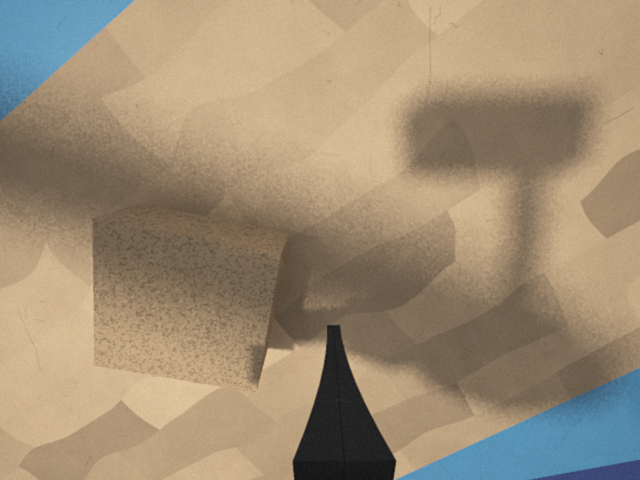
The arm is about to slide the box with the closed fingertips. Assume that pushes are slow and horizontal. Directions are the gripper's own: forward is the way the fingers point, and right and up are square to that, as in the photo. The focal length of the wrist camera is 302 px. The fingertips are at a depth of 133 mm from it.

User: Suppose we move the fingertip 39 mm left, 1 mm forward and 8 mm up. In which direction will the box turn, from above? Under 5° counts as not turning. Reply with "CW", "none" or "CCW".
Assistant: none

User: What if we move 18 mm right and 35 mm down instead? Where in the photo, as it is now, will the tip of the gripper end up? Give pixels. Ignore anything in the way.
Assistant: (370, 386)

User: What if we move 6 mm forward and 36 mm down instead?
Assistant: (332, 378)
